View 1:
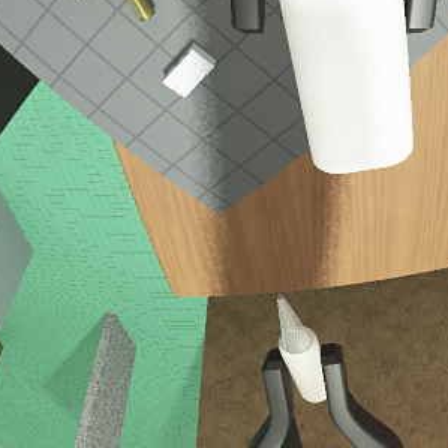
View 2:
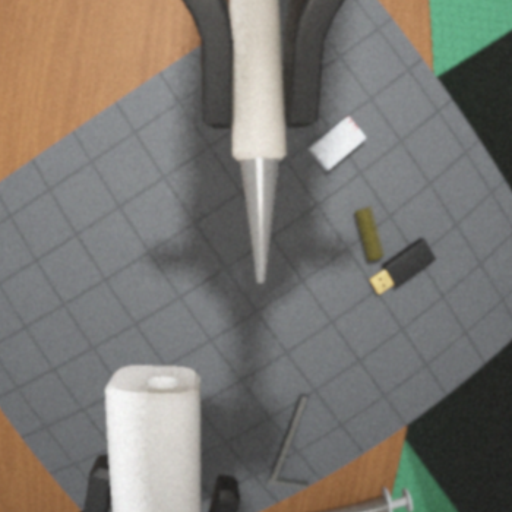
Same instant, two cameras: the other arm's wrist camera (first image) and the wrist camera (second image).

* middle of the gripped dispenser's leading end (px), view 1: (280, 297)
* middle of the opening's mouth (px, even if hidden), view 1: (351, 147)
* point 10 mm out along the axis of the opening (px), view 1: (356, 179)
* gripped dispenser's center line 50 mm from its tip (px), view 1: (310, 375)
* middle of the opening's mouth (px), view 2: (162, 382)
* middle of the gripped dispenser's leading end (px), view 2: (260, 282)
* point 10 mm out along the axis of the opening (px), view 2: (162, 344)
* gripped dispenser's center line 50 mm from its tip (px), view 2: (255, 37)
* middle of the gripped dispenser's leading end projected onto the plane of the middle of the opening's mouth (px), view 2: (259, 411)
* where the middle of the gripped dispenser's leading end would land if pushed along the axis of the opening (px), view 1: (253, 224)
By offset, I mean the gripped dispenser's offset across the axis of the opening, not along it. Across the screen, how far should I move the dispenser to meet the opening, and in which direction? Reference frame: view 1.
23 mm to the right
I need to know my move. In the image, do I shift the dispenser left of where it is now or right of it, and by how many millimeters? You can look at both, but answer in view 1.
Right of it, 23 mm
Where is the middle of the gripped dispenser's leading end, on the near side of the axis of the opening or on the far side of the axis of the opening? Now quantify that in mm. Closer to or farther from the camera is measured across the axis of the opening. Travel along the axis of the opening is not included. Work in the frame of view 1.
near side, 16 mm
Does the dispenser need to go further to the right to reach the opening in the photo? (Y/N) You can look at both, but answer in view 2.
N
